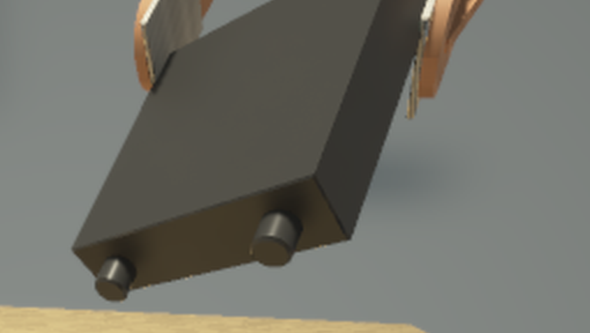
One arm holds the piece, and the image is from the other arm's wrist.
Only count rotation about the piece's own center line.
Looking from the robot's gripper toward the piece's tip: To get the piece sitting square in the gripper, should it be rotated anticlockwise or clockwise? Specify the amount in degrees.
anticlockwise, 25°
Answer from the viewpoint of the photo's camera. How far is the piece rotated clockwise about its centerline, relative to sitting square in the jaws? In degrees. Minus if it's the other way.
-25
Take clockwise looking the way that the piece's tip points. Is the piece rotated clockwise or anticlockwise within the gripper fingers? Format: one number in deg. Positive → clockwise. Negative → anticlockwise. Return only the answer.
25
